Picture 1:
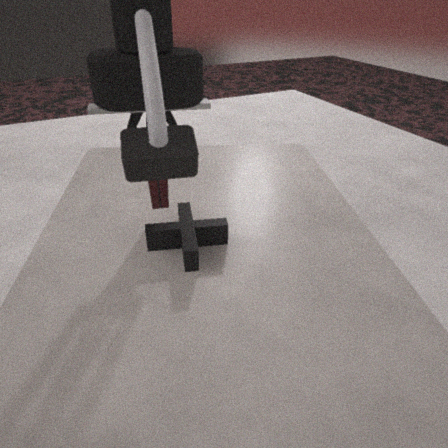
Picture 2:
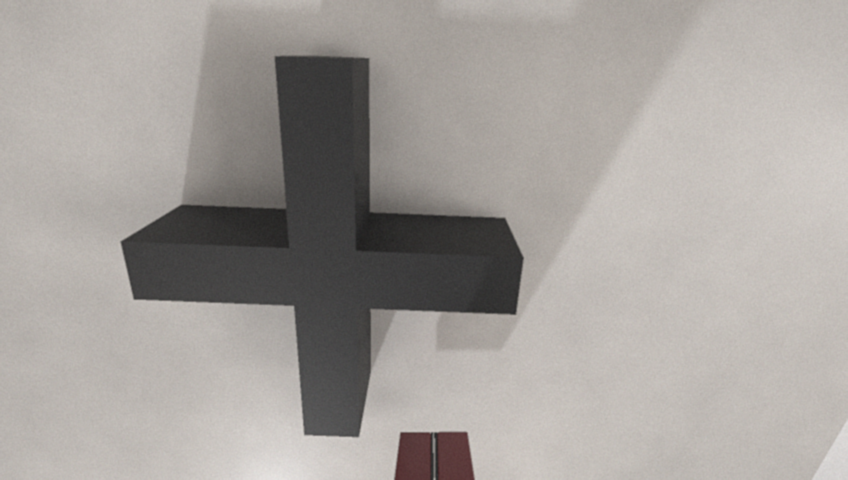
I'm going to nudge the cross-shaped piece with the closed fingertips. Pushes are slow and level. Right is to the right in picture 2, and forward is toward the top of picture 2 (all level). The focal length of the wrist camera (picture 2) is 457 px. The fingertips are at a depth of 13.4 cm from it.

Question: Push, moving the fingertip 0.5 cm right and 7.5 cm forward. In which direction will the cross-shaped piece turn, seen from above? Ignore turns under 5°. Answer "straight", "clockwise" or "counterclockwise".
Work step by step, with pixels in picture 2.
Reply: The push goes from [433, 444] to [457, 201].
In picture 2, it goes mostly up.
The center of mass is at [335, 255]. Projected to the push's height, it's at [333, 259].
The push's line passes right of the center of mass.
Pushing up, right of the center of mass, turns it counterclockwise.
Answer: counterclockwise

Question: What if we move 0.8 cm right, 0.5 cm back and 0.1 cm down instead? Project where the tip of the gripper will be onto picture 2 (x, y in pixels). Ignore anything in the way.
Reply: [460, 453]
